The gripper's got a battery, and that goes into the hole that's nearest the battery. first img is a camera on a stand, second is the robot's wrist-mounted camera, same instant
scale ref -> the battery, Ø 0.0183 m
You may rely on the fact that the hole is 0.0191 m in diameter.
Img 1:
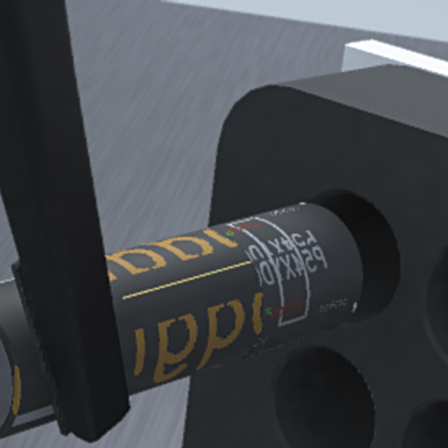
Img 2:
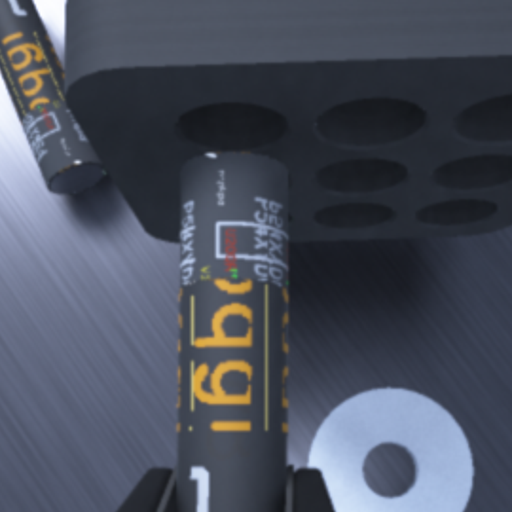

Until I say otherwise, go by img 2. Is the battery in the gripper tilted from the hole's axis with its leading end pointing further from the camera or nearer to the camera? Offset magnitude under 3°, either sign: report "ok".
ok

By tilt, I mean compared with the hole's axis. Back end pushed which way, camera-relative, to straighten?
Toward the camera.

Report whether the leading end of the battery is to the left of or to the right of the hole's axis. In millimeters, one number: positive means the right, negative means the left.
0.2

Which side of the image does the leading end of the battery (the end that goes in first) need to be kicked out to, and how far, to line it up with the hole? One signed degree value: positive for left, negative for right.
2°

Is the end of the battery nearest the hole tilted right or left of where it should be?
right

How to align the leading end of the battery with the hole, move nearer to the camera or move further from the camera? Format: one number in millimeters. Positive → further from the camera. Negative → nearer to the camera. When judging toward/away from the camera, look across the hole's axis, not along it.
0.3

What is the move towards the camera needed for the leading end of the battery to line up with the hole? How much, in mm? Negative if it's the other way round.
-0.3
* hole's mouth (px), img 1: [344, 259]
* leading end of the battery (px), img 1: [314, 266]
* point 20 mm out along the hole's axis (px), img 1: [256, 283]
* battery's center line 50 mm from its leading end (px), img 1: [57, 343]
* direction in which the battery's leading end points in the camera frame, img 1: [0.66, -0.27, 0.70]
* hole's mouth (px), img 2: [233, 130]
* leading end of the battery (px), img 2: [235, 170]
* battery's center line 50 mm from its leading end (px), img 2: [232, 461]
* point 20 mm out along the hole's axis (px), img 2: [235, 241]
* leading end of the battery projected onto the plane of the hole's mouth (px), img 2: [234, 129]
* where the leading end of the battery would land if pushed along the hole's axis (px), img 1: [345, 257]

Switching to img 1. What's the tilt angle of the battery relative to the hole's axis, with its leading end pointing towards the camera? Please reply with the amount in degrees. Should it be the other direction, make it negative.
2

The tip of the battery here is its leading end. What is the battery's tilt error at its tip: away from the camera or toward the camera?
The tip is off by 2° toward the camera.

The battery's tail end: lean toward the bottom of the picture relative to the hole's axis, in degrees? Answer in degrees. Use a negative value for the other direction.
1
